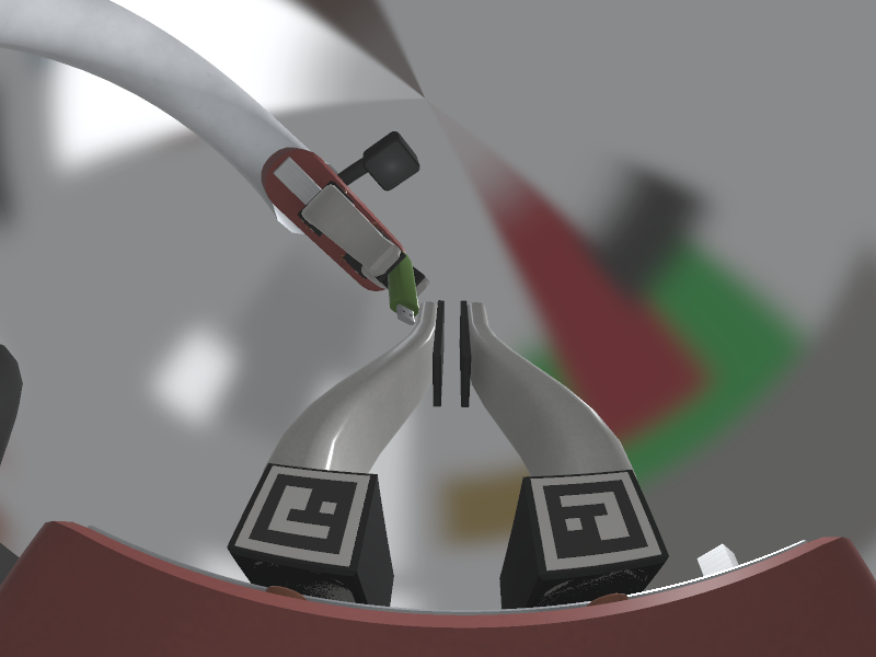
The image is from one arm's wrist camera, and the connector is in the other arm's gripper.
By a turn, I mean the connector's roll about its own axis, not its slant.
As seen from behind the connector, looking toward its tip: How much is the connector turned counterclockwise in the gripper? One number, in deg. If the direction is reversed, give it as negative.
-14.6
